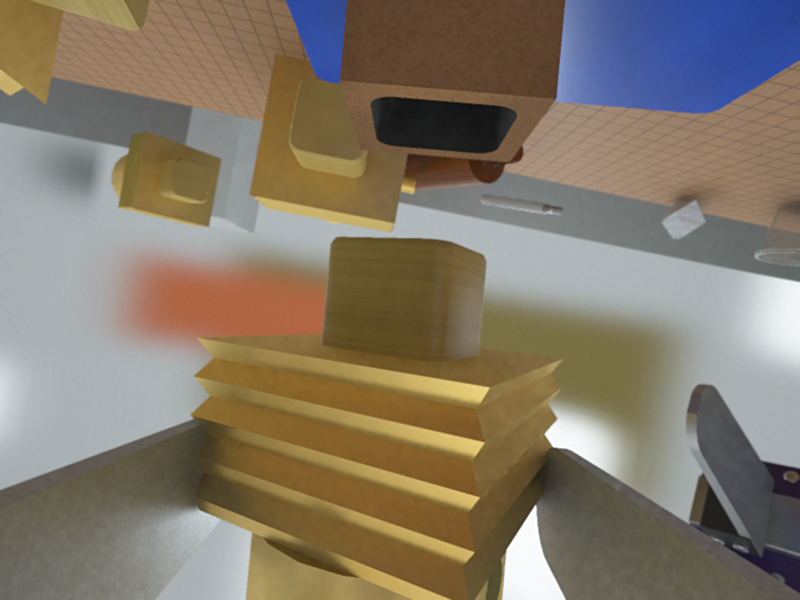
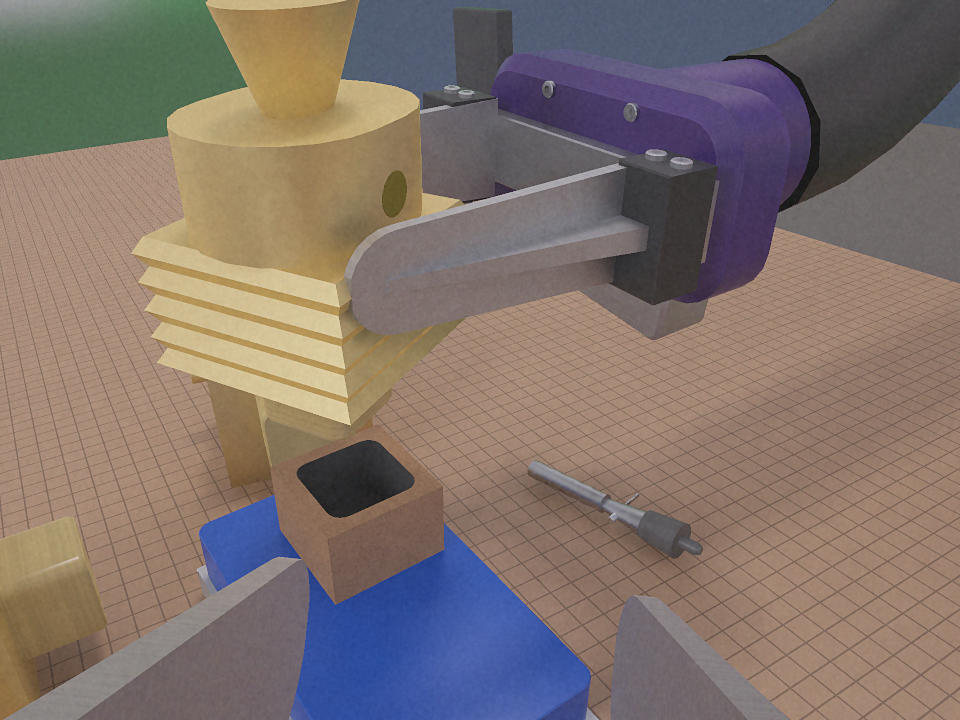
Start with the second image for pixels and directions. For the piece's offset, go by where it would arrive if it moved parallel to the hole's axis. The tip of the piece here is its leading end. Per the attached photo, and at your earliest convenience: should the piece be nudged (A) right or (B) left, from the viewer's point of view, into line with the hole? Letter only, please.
A
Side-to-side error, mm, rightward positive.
-5 mm
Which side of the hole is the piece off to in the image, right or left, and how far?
Left, 5 mm
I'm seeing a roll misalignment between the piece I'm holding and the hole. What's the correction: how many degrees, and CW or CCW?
27° CW
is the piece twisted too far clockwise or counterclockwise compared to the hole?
counterclockwise
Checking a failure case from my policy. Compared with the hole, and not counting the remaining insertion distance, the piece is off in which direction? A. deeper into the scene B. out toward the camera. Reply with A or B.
A
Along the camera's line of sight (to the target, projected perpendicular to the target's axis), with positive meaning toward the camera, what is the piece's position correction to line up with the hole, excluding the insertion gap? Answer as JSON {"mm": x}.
{"mm": 2}
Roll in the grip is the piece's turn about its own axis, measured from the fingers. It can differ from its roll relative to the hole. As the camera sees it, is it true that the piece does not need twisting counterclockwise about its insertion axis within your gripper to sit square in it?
Yes
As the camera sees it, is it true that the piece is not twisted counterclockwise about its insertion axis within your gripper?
No
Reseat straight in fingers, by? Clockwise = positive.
+27°
